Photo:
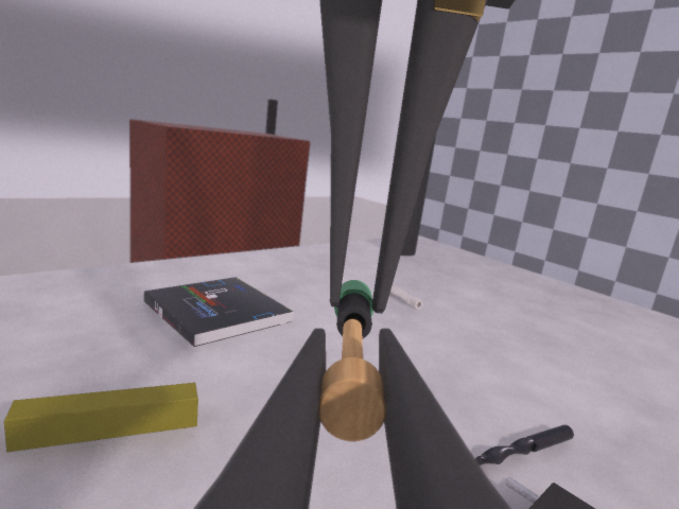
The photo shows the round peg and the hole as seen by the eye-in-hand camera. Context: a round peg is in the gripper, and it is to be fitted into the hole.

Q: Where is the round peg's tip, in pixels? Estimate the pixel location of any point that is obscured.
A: (352, 328)
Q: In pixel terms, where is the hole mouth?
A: (354, 324)
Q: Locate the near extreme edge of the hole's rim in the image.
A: (354, 313)
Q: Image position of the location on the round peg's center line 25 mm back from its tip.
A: (352, 357)
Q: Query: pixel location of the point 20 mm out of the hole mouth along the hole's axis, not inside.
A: (354, 345)
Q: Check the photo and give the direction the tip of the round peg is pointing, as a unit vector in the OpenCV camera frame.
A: [0.03, -0.16, 0.99]
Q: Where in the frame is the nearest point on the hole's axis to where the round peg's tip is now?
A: (354, 327)
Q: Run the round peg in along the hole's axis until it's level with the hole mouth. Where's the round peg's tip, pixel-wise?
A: (352, 324)
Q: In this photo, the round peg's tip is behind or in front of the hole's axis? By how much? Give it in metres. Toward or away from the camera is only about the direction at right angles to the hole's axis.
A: 0.000 m
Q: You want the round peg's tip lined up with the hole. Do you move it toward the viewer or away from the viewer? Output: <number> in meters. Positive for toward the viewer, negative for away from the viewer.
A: 0.000
